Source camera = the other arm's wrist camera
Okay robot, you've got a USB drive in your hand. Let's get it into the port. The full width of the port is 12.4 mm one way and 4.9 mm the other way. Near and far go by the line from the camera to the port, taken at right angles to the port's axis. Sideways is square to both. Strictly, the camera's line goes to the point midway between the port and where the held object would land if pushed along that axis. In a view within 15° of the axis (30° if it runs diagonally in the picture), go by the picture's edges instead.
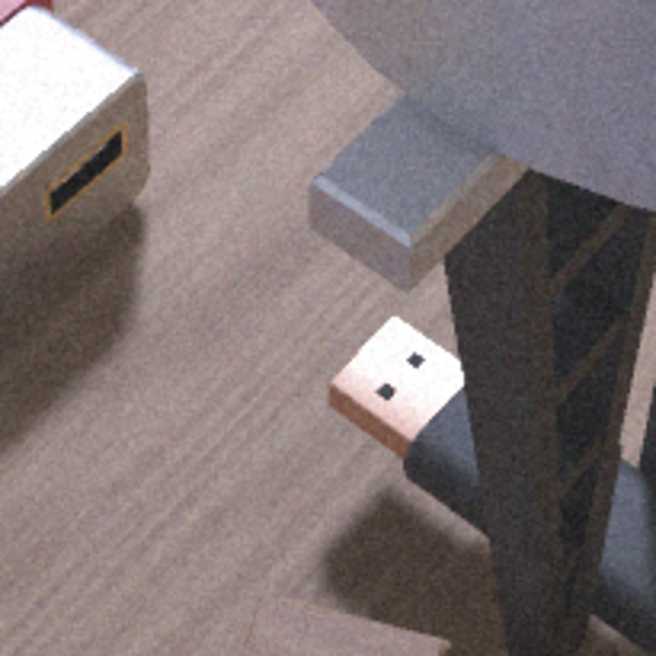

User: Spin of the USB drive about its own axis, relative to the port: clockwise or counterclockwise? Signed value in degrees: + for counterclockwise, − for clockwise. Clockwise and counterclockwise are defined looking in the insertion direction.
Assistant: 0.5
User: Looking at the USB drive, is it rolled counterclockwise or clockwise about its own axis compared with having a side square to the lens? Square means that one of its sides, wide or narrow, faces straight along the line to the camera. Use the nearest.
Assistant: Clockwise
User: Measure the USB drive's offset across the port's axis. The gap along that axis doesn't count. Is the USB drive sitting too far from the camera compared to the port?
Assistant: Yes
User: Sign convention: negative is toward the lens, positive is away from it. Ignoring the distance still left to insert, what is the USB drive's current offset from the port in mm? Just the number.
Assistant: 1.4
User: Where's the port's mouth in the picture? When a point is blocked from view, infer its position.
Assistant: (85, 172)
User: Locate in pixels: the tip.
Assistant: (360, 359)
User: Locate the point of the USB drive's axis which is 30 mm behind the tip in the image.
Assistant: (578, 513)
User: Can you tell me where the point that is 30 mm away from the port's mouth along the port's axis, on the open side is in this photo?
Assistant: (277, 307)
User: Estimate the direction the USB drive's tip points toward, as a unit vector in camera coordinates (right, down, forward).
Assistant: [-0.77, -0.44, 0.46]
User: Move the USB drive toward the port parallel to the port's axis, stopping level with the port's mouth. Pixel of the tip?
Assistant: (93, 170)
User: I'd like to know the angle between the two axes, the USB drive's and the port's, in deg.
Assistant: 0.3 deg
